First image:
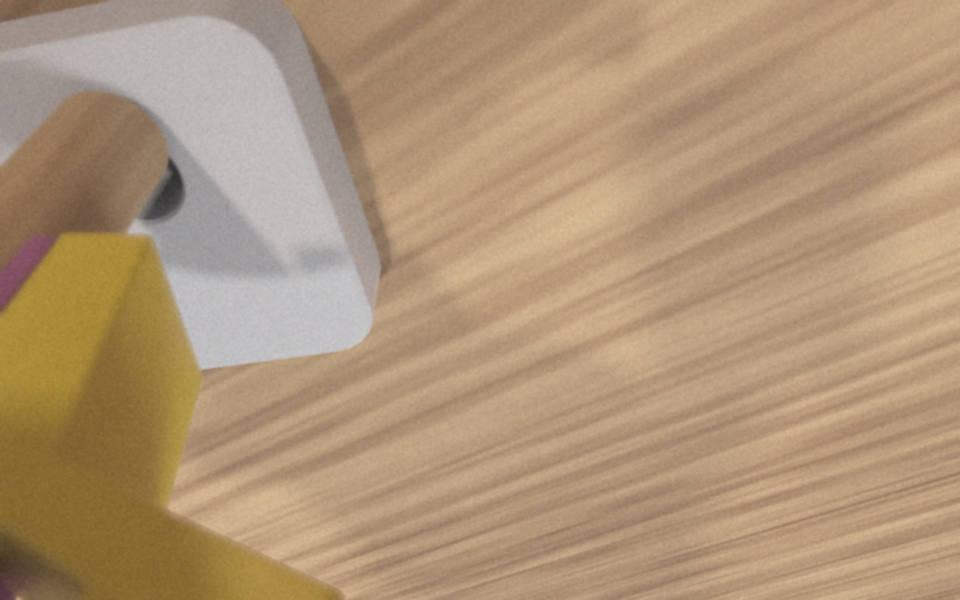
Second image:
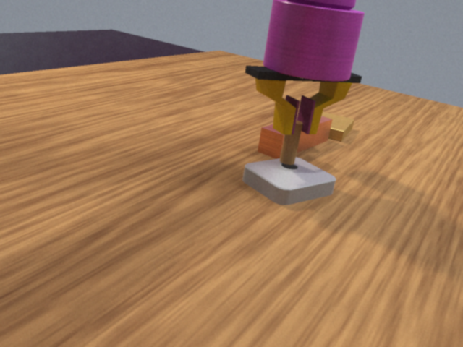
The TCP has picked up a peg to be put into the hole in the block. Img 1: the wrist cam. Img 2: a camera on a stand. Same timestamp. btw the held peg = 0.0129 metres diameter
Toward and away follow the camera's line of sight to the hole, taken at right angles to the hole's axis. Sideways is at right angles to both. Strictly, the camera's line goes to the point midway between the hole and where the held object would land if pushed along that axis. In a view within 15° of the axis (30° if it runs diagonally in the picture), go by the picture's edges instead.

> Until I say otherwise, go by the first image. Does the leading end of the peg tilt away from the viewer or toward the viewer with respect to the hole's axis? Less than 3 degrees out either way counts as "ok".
ok
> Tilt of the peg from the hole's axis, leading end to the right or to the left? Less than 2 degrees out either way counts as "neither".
neither
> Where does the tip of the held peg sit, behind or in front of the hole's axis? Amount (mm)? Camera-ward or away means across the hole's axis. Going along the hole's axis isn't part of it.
in front, 4.8 mm
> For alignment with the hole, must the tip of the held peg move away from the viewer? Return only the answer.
yes
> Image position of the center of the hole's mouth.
(127, 179)
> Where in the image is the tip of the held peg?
(111, 141)
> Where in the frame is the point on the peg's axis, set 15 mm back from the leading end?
(57, 213)
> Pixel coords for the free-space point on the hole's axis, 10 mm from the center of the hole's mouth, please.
(94, 224)
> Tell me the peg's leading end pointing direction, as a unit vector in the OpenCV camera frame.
[-0.02, -0.67, 0.74]
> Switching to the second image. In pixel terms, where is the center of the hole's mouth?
(289, 166)
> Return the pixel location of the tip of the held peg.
(287, 161)
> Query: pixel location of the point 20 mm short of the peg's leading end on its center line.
(291, 139)
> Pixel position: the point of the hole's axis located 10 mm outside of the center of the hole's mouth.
(291, 155)
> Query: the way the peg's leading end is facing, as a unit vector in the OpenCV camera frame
[-0.15, 0.91, 0.39]
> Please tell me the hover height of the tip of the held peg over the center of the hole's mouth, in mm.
1.4 mm
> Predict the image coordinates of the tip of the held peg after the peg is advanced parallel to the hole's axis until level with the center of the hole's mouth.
(286, 163)
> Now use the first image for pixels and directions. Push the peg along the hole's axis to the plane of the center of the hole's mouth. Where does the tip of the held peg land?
(116, 135)
